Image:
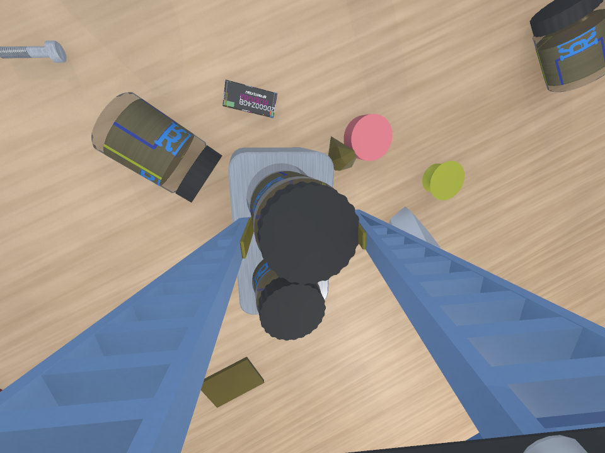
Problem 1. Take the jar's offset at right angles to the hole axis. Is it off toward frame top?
No
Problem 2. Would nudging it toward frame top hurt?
No
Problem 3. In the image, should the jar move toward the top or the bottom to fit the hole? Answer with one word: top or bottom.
top
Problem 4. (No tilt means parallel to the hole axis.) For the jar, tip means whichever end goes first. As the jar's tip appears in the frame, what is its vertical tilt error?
Tip tilted down
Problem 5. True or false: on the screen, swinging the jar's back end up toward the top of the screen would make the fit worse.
True
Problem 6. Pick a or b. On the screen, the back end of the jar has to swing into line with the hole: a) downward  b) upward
a
